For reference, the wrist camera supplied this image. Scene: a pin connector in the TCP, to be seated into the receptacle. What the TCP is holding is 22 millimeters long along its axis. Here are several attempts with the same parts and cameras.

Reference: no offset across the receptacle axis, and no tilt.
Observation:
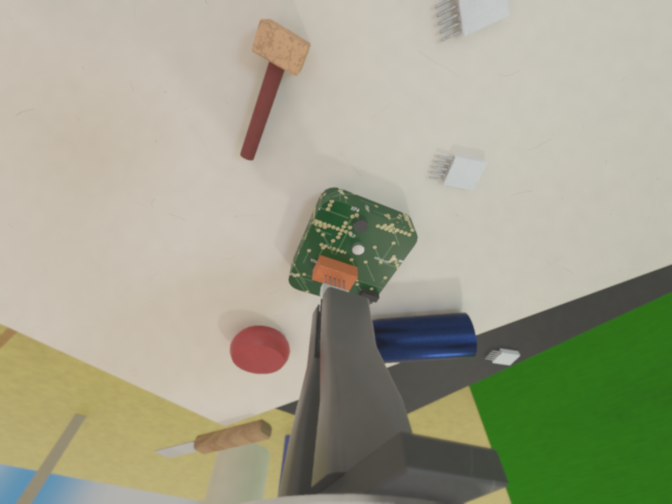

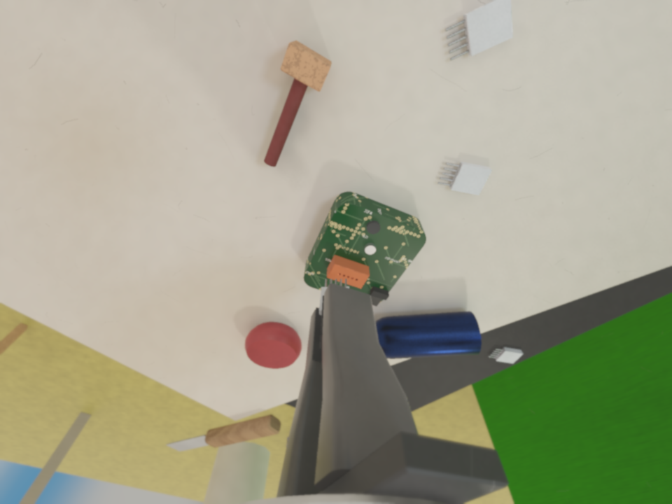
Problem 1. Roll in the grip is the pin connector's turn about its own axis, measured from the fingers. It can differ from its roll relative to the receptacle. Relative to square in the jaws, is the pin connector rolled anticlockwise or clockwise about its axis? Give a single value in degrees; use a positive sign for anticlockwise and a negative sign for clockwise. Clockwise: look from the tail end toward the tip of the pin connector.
+26
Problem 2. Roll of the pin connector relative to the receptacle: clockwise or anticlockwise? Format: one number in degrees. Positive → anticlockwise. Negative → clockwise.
+26
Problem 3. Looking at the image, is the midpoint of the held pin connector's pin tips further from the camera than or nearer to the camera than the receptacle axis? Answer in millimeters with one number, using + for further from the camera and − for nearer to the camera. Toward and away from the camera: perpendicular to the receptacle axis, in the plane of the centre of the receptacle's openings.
-6
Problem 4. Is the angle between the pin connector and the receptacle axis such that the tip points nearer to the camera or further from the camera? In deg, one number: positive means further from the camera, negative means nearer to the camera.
+1
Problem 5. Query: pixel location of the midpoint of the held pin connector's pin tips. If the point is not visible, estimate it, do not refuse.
(336, 279)
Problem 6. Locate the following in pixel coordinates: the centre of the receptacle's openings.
(348, 277)
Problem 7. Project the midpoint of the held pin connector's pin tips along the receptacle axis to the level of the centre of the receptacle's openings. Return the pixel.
(336, 268)
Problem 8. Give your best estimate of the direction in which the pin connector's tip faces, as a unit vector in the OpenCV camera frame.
[0.04, -0.60, 0.80]
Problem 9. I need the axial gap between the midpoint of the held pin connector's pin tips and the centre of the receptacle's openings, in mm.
8

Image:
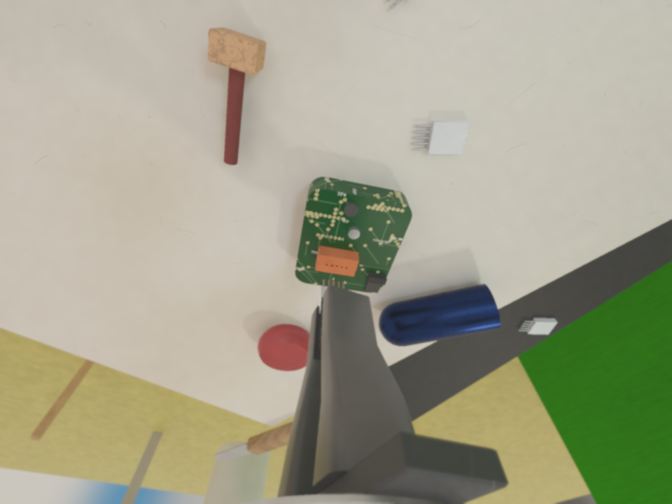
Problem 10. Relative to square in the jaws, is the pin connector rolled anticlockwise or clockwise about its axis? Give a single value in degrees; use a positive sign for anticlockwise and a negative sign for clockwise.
+11
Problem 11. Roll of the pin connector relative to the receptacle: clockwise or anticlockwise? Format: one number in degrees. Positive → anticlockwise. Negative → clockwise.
0
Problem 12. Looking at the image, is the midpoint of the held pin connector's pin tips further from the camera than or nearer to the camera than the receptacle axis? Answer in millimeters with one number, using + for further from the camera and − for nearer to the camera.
+5
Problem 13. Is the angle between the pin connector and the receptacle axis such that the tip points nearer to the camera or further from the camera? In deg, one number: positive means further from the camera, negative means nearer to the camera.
+5
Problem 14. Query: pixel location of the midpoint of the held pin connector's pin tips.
(333, 281)
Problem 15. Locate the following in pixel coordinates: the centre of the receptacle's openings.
(336, 266)
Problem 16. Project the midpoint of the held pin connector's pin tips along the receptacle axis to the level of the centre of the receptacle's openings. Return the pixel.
(333, 274)
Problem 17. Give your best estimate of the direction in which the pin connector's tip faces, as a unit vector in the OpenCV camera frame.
[-0.03, -0.55, 0.84]
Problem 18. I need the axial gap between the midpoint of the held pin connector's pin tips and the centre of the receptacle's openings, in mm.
6

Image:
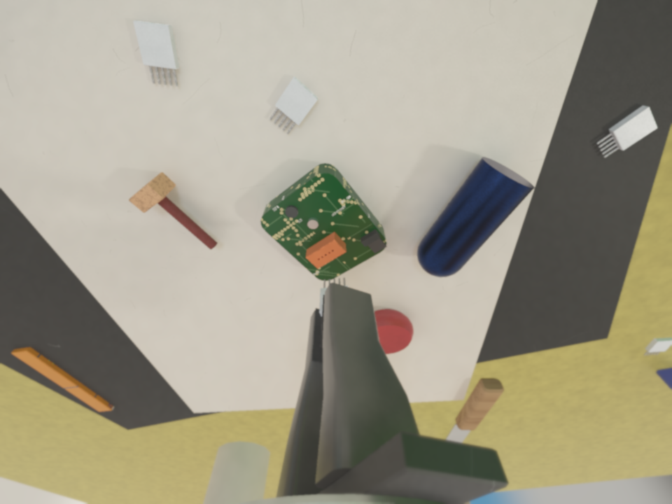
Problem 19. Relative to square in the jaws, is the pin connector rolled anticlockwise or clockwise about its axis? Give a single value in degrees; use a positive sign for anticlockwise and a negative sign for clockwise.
+30
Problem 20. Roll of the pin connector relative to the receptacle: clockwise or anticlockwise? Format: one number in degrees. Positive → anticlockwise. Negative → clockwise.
-30
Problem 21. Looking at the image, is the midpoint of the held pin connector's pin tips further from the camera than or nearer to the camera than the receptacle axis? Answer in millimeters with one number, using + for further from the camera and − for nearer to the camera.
-2
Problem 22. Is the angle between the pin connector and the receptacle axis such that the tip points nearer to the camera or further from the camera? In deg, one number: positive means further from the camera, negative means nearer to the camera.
+1
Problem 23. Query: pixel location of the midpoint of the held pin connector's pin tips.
(334, 279)
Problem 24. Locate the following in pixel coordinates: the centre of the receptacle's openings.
(325, 255)
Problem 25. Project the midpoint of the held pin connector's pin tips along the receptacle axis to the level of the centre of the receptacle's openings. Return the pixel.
(334, 253)
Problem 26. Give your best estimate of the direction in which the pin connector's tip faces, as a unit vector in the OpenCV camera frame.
[-0.02, -0.60, 0.80]
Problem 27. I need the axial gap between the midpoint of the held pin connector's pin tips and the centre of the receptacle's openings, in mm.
22

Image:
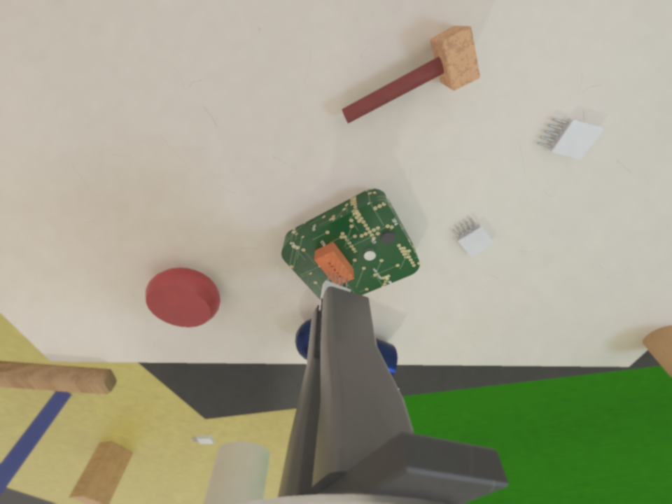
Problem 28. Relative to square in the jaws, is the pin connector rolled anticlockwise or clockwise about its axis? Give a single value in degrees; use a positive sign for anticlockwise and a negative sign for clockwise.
-4
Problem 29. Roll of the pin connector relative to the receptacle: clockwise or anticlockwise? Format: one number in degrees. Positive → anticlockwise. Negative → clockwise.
+32
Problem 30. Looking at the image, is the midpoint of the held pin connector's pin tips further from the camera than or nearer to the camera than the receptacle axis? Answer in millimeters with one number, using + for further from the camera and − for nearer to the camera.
+2
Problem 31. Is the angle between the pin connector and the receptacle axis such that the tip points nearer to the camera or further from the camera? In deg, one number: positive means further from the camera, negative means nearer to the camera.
-8
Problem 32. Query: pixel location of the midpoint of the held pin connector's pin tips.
(338, 275)
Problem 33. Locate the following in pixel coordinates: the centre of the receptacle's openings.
(334, 270)
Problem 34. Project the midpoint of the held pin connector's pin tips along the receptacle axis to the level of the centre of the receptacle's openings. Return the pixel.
(338, 273)
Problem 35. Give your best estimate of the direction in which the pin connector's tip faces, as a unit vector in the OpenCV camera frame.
[0.09, -0.71, 0.70]
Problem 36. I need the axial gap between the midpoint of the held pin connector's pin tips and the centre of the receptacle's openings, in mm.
2

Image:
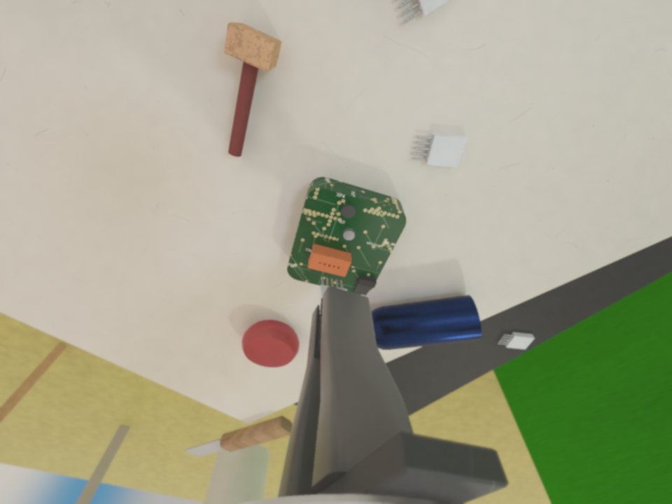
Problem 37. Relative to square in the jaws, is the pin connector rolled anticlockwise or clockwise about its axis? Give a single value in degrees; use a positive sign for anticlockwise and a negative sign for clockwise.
+4
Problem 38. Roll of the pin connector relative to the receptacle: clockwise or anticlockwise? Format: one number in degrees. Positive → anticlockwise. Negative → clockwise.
-1
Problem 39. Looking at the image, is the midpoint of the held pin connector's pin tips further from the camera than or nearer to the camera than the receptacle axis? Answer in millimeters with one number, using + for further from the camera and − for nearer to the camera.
+2
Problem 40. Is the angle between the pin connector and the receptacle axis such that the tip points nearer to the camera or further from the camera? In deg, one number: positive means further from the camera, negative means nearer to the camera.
-1
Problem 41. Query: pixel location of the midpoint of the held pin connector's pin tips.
(331, 279)
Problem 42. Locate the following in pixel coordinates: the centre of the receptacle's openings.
(329, 265)
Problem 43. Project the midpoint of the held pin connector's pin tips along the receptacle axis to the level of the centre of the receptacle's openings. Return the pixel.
(332, 268)
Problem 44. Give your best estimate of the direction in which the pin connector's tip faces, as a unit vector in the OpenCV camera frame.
[-0.09, -0.62, 0.78]
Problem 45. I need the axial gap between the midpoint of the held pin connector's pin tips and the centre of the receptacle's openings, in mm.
9

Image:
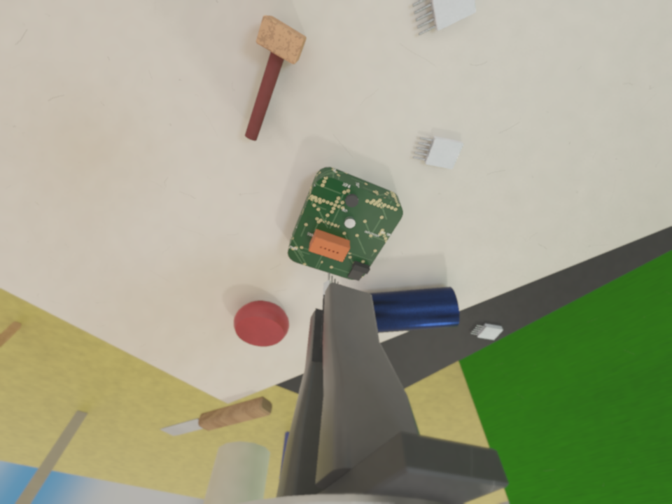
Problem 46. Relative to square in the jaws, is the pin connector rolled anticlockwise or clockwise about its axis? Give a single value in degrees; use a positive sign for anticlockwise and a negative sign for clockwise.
-31
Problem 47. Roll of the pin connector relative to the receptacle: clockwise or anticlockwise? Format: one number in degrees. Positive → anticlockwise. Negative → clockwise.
-31
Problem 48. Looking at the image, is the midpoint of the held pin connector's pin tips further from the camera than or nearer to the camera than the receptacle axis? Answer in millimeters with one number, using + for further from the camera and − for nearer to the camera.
+1
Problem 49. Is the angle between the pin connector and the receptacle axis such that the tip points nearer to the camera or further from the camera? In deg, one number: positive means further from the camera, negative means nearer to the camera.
0
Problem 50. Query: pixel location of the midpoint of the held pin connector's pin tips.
(335, 279)
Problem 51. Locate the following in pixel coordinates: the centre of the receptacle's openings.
(329, 250)
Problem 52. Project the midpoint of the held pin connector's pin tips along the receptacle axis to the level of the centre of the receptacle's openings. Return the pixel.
(335, 251)
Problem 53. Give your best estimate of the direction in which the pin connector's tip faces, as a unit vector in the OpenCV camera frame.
[0.01, -0.62, 0.79]
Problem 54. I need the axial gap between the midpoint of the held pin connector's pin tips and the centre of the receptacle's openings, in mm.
23

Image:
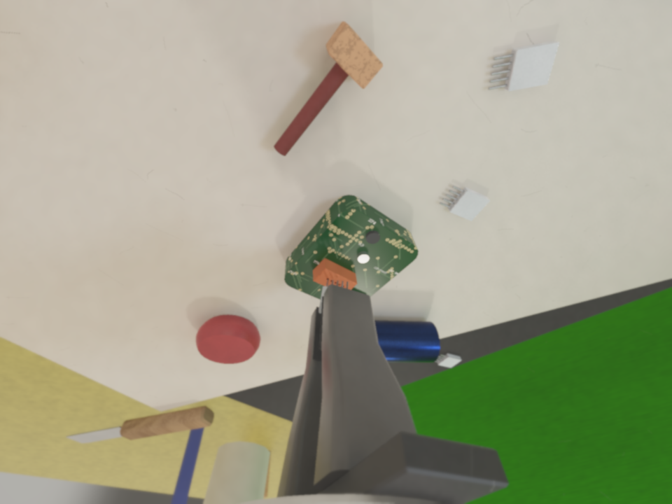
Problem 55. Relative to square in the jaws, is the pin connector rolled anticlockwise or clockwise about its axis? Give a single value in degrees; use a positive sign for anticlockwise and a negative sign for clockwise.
+18
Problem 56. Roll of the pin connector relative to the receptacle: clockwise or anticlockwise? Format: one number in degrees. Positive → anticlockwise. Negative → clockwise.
+33
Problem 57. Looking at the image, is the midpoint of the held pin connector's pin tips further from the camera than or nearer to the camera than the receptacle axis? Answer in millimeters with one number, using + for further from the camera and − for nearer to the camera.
-2
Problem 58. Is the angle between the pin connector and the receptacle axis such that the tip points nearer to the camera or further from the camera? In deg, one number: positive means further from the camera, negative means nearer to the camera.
+8
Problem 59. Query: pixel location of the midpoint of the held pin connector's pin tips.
(337, 281)
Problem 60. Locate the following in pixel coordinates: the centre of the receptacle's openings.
(335, 282)
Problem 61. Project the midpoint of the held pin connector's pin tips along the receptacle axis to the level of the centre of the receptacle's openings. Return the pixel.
(337, 279)
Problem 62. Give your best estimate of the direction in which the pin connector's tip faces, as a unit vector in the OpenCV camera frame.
[0.08, -0.55, 0.83]
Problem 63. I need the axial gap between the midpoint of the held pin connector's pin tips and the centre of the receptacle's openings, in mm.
1
